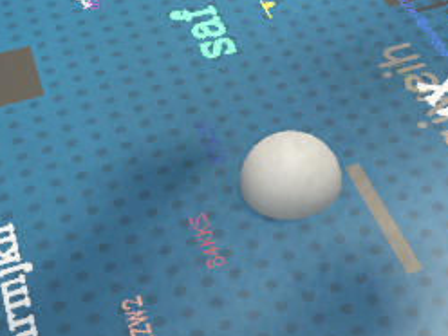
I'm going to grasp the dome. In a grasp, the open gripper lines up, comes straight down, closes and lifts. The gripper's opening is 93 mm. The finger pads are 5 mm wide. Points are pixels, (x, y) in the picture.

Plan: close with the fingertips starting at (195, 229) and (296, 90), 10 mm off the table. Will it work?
No.
